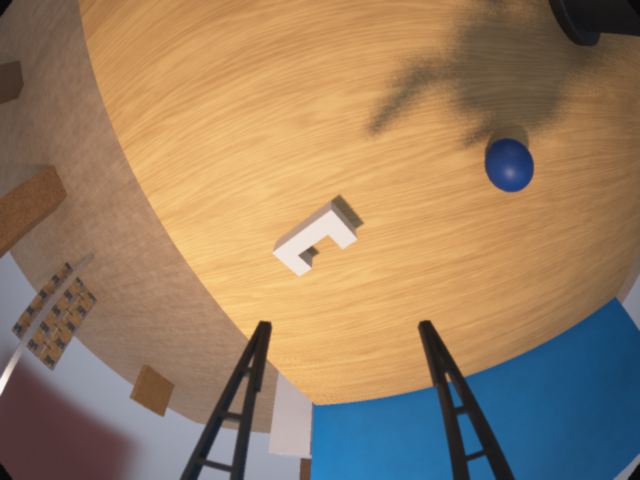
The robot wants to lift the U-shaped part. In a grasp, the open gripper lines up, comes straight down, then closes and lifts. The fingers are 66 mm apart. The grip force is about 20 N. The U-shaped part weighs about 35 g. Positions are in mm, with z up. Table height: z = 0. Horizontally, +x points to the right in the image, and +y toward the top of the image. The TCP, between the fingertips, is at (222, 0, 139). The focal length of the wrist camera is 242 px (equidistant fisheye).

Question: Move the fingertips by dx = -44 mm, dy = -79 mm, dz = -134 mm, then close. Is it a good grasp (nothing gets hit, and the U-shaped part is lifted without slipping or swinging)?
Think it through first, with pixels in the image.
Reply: Open fingertips: (263, 266) and (323, 267)
Their height above the table: 5 mm
Way in: clear.
The fingers overlap it by 14 mm from their tips.
They only catch its edge, so the first finger pushes it aside.
Answer: No

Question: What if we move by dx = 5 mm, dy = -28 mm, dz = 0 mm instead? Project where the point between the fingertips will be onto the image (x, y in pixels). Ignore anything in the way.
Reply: (351, 357)

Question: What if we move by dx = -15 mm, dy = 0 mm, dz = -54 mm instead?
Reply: (317, 252)
